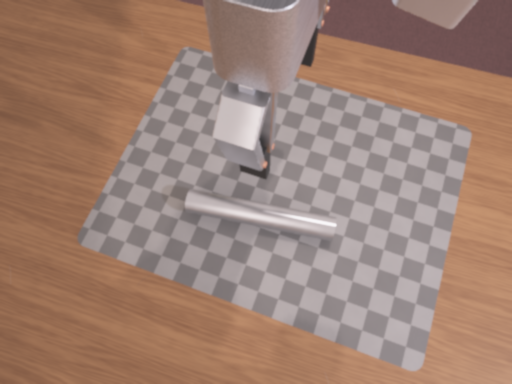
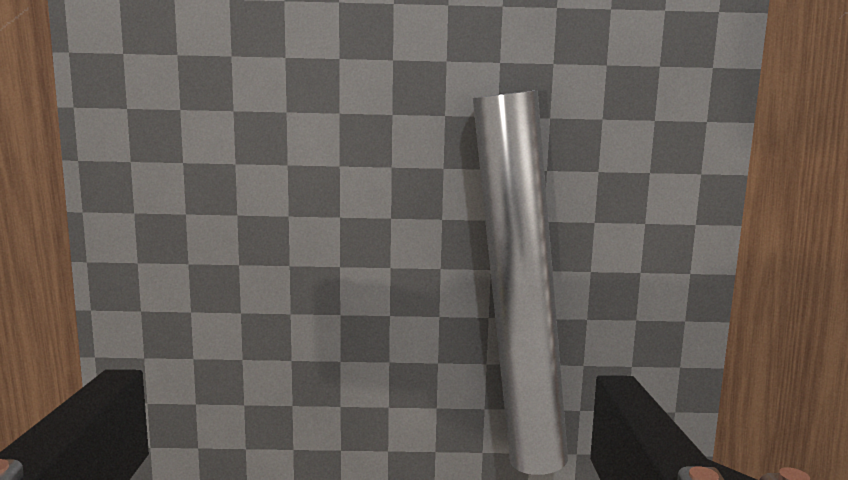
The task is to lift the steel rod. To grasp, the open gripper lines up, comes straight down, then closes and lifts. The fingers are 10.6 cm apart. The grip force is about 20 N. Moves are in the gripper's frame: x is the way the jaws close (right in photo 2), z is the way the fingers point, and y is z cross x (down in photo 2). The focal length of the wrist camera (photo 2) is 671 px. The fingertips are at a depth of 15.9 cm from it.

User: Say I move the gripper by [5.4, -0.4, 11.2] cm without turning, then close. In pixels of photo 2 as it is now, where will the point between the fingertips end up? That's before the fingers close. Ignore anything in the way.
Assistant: [523, 279]

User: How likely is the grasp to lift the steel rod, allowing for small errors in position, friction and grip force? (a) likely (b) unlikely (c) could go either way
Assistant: a

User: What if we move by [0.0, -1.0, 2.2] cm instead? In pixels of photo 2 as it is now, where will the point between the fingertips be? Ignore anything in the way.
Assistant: [376, 342]

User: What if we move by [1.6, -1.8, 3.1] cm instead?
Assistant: [437, 302]

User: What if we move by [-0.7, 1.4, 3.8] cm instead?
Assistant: [356, 399]
